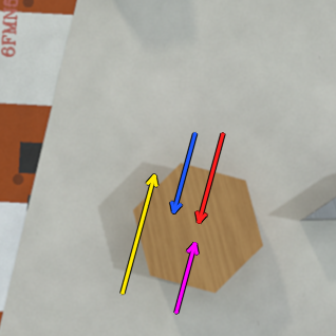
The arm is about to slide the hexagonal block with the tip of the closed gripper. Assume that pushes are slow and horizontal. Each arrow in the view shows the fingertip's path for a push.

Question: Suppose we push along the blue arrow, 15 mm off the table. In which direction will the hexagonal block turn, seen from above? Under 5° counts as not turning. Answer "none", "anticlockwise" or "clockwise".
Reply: anticlockwise
